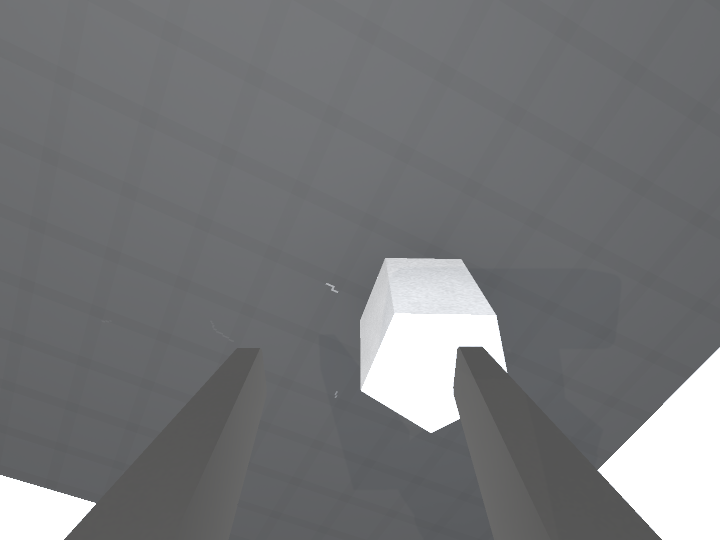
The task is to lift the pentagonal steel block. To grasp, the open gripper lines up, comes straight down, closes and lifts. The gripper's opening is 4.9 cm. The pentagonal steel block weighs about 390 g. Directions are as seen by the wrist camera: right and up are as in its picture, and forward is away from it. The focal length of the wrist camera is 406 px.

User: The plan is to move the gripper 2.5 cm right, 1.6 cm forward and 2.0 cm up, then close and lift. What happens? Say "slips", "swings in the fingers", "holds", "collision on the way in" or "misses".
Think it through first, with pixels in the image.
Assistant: Open fingertips: (360, 290) and (525, 289)
Their height above the table: 2.6 cm
Way in: clear.
The fingers overlap it by 1.4 cm from their tips.
Width at the pads: 3.1 cm
Once gripped, the pads press on it about 20° from head-on.
Weight: about 390 g
Center of mass: (427, 333), 1.7 cm horizontally from the middle of where it's gripped
The pads can hold that.
Answer: holds
